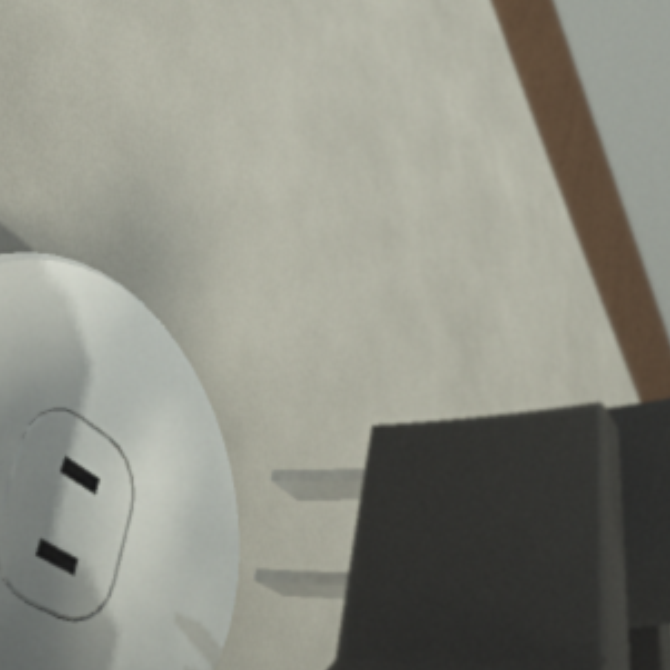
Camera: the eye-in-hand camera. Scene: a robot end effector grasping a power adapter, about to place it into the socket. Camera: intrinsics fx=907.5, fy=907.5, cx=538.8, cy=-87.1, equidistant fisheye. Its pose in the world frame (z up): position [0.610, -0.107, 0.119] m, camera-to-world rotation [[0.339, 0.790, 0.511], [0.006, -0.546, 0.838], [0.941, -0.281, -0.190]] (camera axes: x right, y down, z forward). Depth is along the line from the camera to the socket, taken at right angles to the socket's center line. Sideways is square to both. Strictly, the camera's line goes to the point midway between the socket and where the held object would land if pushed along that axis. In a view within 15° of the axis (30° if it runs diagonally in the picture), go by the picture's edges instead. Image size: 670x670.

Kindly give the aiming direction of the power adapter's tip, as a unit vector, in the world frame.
[-0.05, -0.01, -1.00]
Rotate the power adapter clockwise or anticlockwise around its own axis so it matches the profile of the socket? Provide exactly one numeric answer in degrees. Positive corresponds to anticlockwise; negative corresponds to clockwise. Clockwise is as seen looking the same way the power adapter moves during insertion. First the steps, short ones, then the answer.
Across its tip, its midline runs from (266, 588) to (283, 479)
Matched to the socket, that would run from (266, 588) to (283, 479)
So it's rolled about 0°
Final answer: 0
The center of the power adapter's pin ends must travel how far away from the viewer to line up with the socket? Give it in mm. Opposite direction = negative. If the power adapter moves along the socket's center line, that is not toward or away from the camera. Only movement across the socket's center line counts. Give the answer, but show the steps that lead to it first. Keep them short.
Tip at (274, 533), socket at (68, 515)
Gap along the axis ≈ 33.3 mm
Pushed straight in, it lands at (72, 519)
Its miss has a component of 4.0 px away from the viewer
Scale that way ≈ 5.32 px/mm
Offset = 4.0 / 5.32 = 0.8 mm
Final answer: -0.8
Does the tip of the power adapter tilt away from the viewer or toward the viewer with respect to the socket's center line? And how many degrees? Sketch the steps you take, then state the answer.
Tip at (274, 533)
30 mm back along its center line: (527, 527)
If it were straight, that would be at (522, 524)
The difference has a component of 5.3 px away from the viewer
At about 3.31 px/mm, that's 5.3 / 3.31 = 1.6 mm
Its back end leans asin(1.6 / 30) = 3° that way, so its tip points toward the viewer
Final answer: Toward, 3°
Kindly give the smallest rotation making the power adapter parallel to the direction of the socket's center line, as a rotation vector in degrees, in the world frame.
[0, -3, 0]
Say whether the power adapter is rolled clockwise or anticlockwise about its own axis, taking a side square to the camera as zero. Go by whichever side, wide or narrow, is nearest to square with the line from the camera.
Clockwise
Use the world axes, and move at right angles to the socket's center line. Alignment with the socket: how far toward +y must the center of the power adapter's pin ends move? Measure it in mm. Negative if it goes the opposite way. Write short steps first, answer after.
Move toward the bottom of the picture ≈ -0.4 mm, along [0.34, -0.94, 0.00]
Move away from the viewer ≈ -0.8 mm, along [0.94, 0.34, 0.00]
y: -0.4 × -0.94 + -0.8 × 0.34 = 0.1 mm
Final answer: +0.1
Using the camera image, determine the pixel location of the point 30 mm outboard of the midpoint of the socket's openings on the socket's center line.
(247, 528)
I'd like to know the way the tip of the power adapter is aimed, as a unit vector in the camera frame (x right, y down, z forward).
[-0.96, 0.24, 0.16]
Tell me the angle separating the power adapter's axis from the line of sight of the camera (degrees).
59°
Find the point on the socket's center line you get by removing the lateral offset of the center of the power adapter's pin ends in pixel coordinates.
(271, 529)
